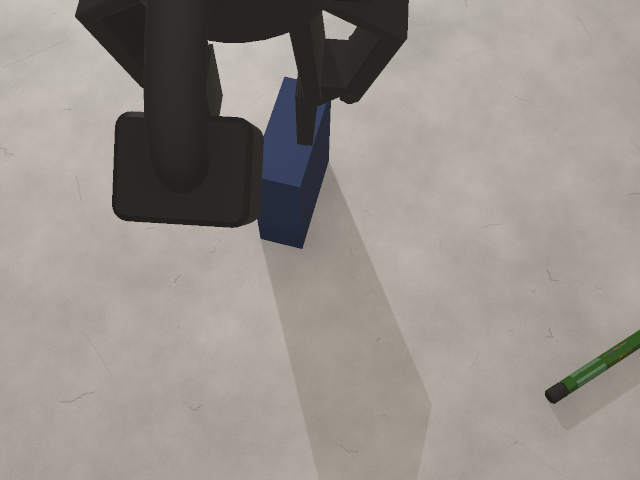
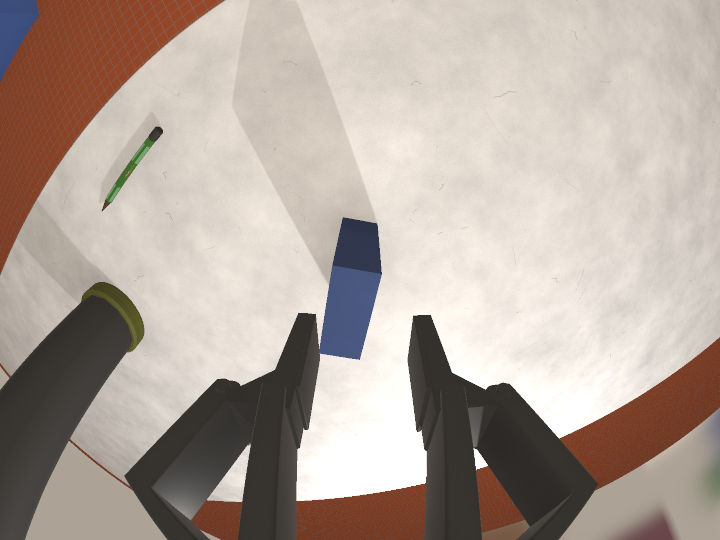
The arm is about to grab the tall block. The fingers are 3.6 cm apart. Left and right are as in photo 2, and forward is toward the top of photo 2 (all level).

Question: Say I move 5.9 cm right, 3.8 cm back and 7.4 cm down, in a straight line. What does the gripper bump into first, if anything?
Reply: Nothing

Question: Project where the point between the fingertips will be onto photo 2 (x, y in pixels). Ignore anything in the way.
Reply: (453, 309)

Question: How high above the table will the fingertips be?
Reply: 6.1 cm

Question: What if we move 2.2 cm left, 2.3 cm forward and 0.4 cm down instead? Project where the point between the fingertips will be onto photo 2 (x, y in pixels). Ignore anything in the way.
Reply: (303, 283)

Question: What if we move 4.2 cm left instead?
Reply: (260, 334)

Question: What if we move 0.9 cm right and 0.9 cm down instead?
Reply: (386, 323)

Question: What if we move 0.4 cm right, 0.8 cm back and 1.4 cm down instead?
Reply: (373, 331)

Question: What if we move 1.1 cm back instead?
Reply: (363, 358)

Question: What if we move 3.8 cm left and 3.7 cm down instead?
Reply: (289, 288)

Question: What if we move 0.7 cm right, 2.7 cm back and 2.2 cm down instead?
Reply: (378, 350)

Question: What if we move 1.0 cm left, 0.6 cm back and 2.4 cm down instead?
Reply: (343, 315)
